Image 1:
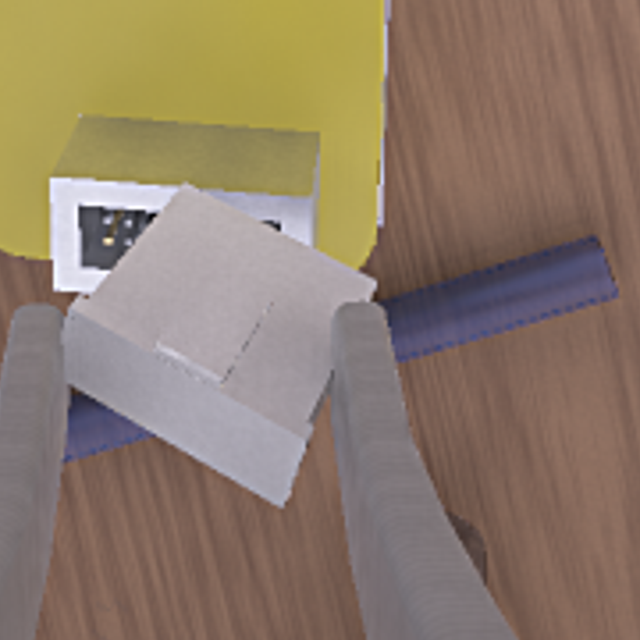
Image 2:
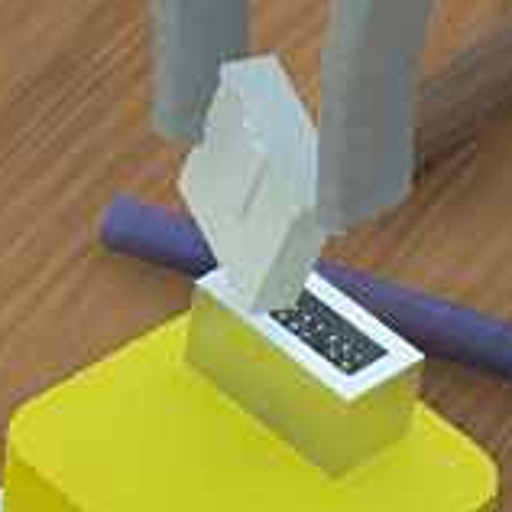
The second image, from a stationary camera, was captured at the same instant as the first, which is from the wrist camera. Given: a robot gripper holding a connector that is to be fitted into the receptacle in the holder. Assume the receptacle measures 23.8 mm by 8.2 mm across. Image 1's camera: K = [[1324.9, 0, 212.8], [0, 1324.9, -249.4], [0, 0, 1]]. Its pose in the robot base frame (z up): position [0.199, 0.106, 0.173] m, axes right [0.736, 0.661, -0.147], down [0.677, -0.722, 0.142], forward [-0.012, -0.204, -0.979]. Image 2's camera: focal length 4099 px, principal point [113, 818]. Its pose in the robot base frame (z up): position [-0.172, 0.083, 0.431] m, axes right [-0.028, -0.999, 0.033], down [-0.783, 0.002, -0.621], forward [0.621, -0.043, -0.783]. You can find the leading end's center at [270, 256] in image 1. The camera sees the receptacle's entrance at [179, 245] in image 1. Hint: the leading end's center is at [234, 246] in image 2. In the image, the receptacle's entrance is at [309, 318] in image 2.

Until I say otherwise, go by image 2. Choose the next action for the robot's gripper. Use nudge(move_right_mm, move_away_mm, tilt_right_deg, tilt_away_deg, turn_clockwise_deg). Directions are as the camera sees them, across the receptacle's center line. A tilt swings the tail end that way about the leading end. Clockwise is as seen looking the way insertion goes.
nudge(11.7, -3.7, -11, 10, -16)

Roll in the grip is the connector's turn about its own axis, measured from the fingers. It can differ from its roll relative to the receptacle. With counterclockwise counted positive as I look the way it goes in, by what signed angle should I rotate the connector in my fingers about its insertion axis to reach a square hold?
16.4°
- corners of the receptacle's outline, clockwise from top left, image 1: [78, 204], [281, 222], [280, 285], [80, 267]
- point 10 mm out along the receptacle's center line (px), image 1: [163, 298]
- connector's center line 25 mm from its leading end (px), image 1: [174, 404]
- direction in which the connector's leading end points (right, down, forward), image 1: [0.39, -0.20, 0.90]
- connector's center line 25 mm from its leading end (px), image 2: [286, 131]
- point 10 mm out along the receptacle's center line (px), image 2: [318, 262]
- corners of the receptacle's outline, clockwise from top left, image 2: [228, 284], [270, 260], [390, 352], [348, 377]
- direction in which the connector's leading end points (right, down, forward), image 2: [-0.25, 0.49, 0.84]
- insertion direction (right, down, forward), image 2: [-0.09, 0.66, 0.74]
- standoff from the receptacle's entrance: 7 mm
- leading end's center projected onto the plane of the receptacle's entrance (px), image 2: [228, 287]
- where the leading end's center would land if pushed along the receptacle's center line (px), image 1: [277, 218]
